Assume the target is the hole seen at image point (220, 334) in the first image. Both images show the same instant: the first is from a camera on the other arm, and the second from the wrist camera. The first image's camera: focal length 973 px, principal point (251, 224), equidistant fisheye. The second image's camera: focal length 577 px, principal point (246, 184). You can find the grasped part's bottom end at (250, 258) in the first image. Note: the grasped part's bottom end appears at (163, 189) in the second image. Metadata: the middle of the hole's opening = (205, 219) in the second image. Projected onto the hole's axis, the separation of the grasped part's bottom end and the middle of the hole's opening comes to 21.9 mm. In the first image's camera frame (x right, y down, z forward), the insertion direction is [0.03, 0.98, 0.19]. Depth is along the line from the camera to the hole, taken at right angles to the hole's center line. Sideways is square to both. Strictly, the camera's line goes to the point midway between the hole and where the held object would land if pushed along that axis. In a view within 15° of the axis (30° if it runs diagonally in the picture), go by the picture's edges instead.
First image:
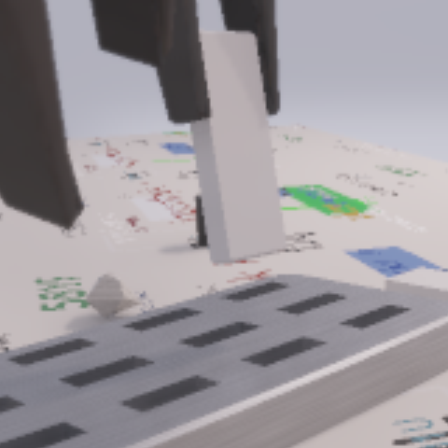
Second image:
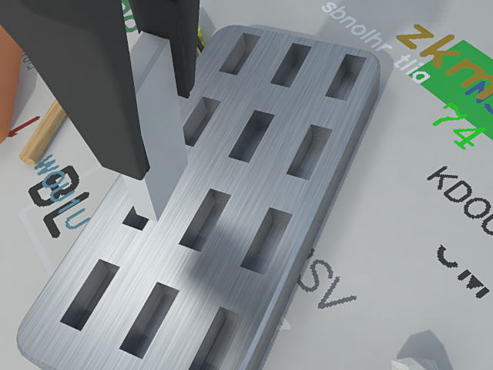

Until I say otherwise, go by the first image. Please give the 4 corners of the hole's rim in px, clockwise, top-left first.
(176, 341), (239, 321), (262, 326), (198, 348)

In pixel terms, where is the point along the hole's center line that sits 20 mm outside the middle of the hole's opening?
(217, 264)

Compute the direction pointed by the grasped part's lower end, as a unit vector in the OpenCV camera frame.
[0.15, 0.99, 0.02]

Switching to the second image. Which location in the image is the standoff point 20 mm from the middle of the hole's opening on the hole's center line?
(192, 188)

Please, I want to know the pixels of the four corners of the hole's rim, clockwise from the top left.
(210, 188), (231, 195), (200, 252), (178, 244)

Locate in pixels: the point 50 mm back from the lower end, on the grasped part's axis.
(140, 98)

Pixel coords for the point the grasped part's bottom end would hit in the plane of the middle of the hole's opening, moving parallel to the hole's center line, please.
(179, 223)

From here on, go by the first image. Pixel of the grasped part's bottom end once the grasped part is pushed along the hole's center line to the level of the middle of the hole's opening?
(253, 335)

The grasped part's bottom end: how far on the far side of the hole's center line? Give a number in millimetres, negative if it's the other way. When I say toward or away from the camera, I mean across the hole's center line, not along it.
-2.4

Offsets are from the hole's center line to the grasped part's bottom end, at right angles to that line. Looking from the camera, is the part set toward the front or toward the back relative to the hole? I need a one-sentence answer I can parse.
It is set toward the front.

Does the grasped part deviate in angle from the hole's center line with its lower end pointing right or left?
Right

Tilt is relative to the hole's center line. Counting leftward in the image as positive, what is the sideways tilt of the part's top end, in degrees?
6°

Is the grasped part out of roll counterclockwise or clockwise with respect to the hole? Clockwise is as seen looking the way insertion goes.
Counterclockwise

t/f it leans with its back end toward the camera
false

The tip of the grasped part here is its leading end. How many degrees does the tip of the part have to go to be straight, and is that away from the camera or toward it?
10°, away from the camera

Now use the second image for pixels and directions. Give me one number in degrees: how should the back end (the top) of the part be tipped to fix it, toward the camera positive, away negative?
-10°

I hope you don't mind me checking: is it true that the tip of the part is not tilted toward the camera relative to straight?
Yes
